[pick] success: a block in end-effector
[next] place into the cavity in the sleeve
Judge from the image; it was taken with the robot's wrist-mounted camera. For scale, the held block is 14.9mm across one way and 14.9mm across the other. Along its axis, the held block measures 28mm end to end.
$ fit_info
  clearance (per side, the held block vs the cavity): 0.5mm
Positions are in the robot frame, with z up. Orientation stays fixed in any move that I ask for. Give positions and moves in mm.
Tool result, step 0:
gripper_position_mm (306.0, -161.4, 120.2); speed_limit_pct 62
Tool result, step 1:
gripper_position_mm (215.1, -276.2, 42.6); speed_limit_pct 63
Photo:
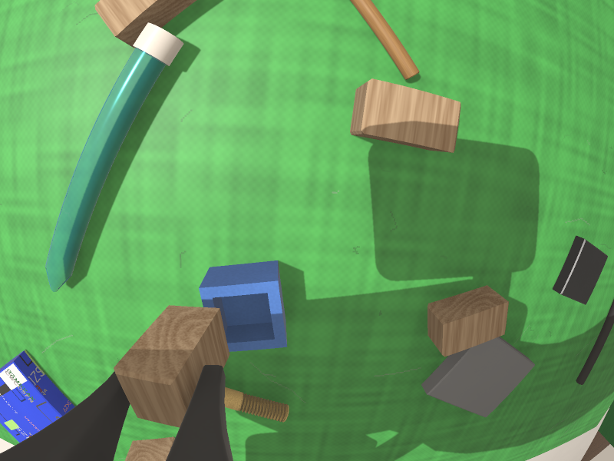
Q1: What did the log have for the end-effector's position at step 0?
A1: (306.0, -161.4, 120.2)
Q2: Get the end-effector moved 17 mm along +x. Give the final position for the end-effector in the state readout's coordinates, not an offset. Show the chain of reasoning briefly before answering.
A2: Now at (215.1, -276.2, 42.6)
Move by (17.0, 0.0, 0.0)
x: 215.1 + 17.0 = 232.1
y: -276.2 + 0.0 = -276.2
z: 42.6 + 0.0 = 42.6
Answer: (232.1, -276.2, 42.6)
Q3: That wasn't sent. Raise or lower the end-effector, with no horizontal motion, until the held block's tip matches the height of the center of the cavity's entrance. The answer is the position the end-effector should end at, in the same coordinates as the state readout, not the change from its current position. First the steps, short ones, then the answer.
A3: Now at (215.1, -276.2, 42.6)
Move by (0.0, 0.0, -7.9)
x: 215.1 + 0.0 = 215.1
y: -276.2 + 0.0 = -276.2
z: 42.6 - 7.9 = 34.7
Answer: (215.1, -276.2, 34.7)
